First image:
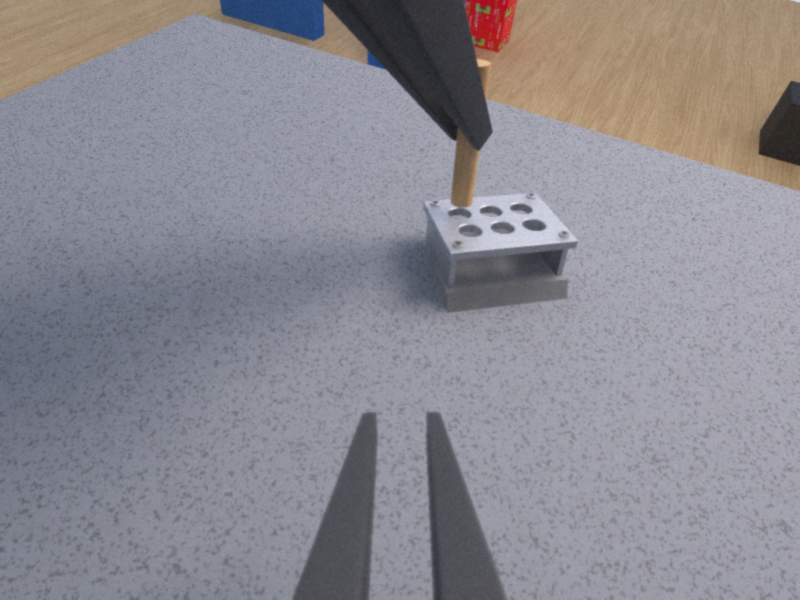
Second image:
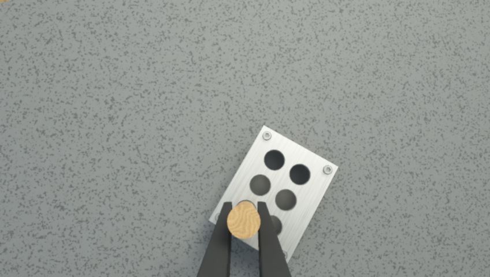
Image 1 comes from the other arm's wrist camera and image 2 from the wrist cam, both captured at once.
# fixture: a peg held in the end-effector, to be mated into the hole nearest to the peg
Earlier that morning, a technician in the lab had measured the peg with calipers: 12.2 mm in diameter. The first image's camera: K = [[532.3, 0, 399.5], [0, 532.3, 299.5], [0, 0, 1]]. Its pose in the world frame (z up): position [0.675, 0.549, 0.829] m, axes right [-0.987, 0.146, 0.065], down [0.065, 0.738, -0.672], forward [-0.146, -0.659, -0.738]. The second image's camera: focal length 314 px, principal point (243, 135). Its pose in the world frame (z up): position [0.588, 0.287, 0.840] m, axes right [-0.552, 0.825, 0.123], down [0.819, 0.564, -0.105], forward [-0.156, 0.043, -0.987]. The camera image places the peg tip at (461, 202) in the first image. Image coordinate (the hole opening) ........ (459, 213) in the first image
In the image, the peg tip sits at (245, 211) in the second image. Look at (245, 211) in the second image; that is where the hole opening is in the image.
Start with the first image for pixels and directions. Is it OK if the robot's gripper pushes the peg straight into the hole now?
Yes. It's lined up and straight, so slide it straight in.
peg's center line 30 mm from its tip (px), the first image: (467, 150)
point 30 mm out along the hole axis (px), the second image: (245, 214)
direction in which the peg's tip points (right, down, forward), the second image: [0.01, 0.19, 0.98]
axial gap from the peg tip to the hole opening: 7 mm
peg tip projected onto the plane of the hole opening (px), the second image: (245, 210)
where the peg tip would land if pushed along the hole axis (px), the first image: (460, 213)
